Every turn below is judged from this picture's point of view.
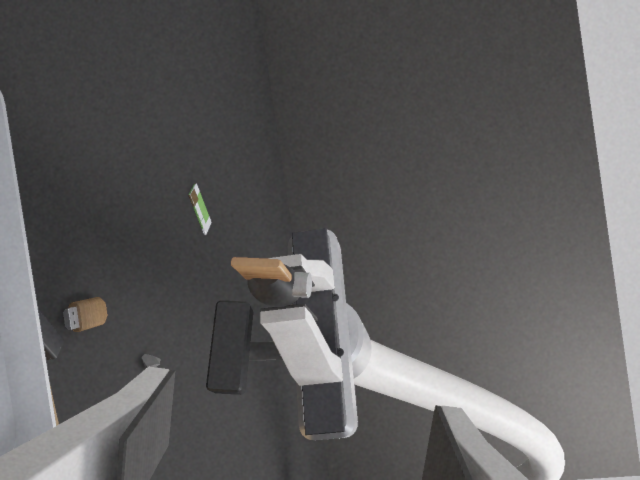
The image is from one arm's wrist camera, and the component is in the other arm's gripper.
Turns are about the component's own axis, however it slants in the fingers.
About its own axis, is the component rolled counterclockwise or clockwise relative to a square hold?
Clockwise
